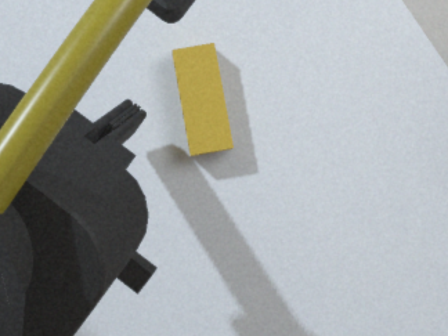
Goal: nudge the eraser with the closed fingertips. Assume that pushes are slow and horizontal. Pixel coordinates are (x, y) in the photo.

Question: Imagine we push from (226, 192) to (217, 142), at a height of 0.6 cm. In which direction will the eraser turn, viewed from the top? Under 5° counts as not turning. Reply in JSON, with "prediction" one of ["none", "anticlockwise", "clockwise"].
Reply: {"prediction": "none"}
